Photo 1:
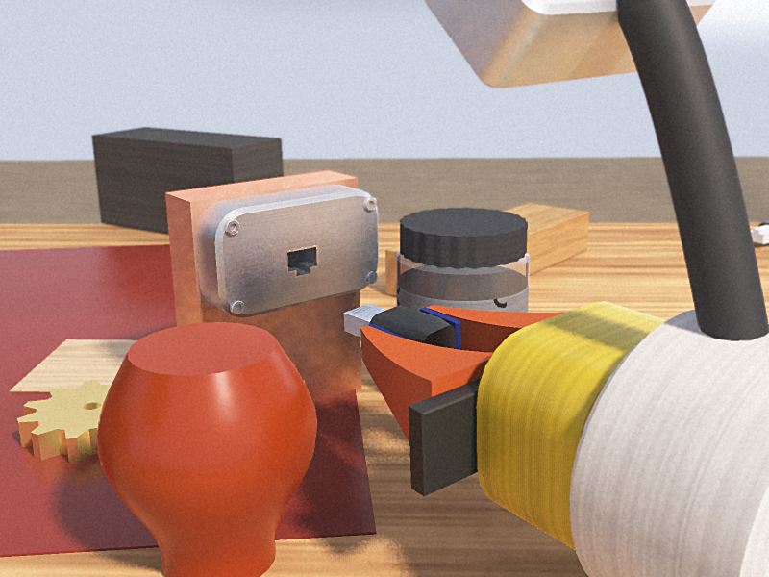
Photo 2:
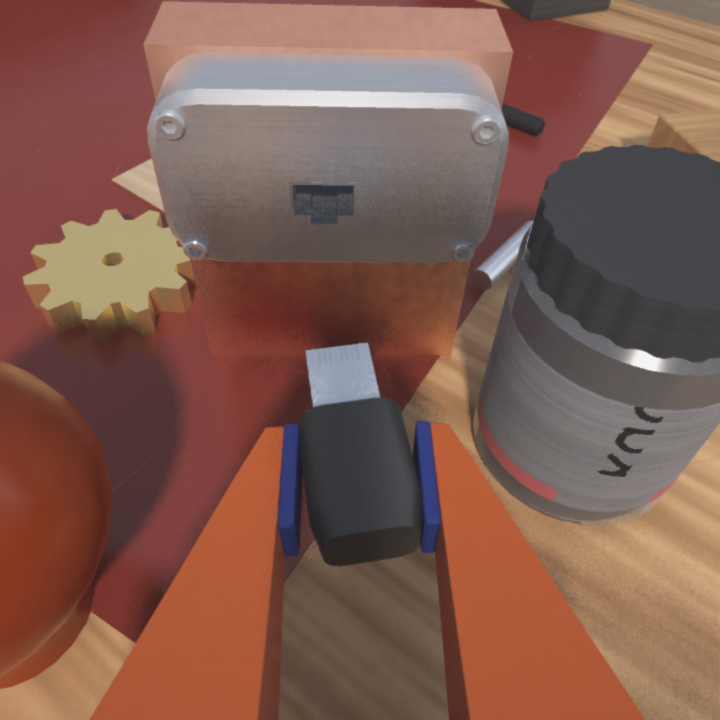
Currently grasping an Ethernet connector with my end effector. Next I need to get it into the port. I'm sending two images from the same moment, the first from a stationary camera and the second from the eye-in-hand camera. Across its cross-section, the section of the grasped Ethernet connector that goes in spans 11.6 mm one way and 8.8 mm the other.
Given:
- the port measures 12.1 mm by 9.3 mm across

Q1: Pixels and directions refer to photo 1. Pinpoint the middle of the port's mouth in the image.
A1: (302, 259)
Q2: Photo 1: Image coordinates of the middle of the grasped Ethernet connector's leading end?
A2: (356, 316)
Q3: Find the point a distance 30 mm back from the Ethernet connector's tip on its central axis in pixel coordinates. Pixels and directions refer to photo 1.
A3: (420, 339)
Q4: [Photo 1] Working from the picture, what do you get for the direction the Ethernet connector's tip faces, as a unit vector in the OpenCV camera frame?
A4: [-0.71, -0.22, 0.67]
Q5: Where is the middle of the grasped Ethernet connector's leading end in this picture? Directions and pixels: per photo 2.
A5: (337, 357)
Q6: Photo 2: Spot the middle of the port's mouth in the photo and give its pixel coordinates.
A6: (323, 200)
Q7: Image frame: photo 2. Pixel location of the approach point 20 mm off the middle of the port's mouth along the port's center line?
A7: (321, 266)
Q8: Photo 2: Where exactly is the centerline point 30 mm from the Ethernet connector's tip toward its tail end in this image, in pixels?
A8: (363, 499)
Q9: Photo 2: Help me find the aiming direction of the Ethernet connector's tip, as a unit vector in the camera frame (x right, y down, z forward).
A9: [-0.16, -0.76, 0.63]
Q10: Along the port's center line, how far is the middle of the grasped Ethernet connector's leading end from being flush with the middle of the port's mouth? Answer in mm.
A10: 29.0 mm
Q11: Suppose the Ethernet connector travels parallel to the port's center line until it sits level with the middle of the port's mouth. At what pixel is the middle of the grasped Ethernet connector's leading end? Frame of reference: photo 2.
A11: (337, 257)
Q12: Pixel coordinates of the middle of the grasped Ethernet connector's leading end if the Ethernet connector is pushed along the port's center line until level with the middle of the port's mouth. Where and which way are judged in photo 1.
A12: (310, 296)
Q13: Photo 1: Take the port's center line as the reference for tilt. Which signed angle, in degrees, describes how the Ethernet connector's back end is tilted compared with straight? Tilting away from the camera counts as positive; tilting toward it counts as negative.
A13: +7°
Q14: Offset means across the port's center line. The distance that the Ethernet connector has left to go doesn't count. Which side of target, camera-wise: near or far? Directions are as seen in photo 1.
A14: Far.
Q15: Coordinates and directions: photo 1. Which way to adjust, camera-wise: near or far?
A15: Near.
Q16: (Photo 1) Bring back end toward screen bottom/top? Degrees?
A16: Toward screen bottom, 3°
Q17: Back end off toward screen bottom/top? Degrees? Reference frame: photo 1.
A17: Toward screen top, 3°
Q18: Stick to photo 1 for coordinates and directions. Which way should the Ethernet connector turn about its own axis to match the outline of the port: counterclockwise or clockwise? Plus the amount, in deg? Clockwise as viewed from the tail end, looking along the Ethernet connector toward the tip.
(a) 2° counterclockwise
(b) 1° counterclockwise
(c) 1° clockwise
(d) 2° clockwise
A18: d
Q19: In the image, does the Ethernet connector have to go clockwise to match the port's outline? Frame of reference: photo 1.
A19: Yes.
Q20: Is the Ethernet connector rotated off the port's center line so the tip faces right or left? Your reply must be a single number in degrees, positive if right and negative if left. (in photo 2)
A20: -8
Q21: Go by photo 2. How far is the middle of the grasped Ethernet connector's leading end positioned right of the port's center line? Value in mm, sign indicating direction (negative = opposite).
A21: +3.1
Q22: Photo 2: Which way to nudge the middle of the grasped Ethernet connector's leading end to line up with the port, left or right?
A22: Left
